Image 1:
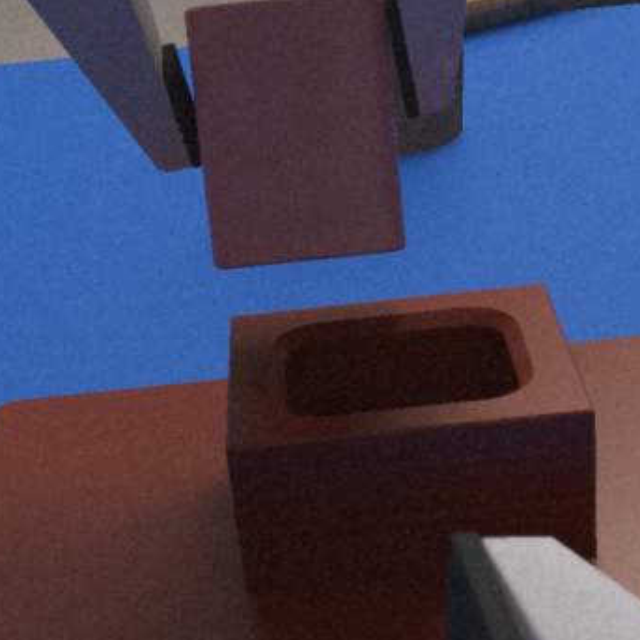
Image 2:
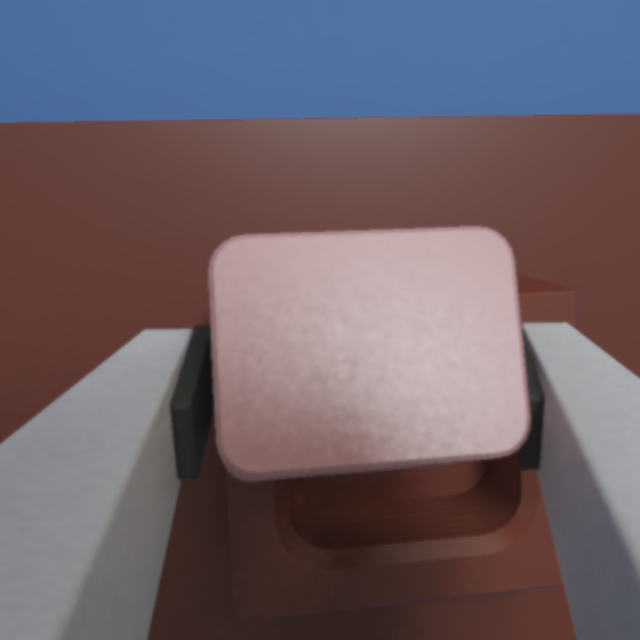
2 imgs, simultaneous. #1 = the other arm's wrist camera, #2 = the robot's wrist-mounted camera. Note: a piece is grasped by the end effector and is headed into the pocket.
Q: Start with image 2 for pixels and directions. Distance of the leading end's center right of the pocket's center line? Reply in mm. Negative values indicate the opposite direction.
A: -11.1
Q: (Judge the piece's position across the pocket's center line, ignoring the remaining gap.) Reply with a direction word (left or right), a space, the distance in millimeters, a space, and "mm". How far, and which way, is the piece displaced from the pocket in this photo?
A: left 11.1 mm
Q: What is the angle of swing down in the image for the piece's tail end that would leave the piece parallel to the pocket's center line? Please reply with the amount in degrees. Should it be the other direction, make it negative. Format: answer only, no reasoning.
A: 17
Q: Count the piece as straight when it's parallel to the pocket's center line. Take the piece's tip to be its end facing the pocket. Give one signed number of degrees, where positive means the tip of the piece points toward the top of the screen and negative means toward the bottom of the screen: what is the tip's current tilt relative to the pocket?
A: -17
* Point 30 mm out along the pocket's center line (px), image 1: (380, 153)
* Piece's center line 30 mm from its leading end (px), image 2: (365, 353)
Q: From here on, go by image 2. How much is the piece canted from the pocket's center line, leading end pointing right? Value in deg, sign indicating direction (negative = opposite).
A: 0
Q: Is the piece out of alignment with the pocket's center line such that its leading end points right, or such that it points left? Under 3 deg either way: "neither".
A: neither
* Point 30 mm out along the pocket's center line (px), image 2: (459, 527)
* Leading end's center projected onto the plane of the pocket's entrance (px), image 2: (324, 368)
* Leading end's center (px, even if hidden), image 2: (334, 385)
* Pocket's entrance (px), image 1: (397, 358)
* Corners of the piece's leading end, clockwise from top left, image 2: (218, 309), (435, 298), (449, 460), (226, 479)
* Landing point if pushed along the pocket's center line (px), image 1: (318, 329)
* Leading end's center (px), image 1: (309, 253)
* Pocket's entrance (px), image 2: (409, 454)
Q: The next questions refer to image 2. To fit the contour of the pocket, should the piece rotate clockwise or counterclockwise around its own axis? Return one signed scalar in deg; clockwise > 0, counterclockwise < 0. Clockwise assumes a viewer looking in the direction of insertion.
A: 0
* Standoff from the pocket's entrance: 12.0 mm
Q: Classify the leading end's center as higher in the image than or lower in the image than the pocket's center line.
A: Higher
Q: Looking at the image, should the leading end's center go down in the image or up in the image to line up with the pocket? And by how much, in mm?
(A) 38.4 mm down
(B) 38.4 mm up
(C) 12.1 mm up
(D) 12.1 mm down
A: D
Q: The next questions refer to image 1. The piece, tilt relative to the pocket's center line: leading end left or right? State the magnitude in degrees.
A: 0 deg
